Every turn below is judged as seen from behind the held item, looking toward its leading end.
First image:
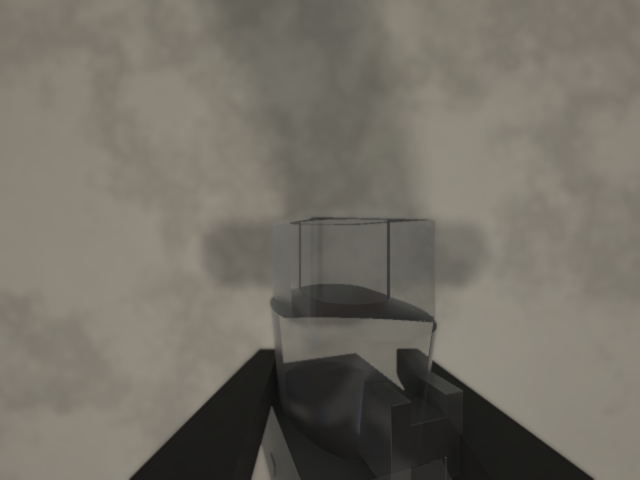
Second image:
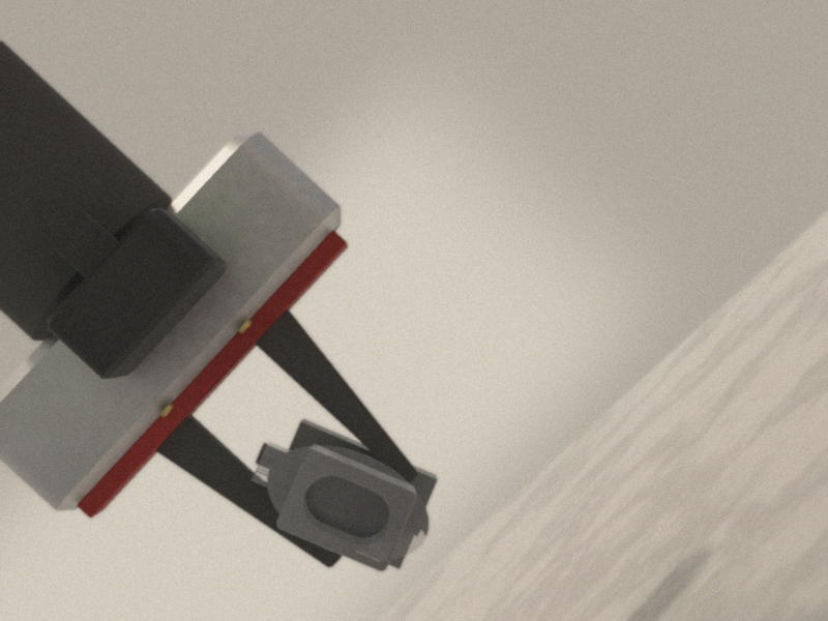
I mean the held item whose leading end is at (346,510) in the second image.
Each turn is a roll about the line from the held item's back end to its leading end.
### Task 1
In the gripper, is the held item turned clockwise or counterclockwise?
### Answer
Clockwise
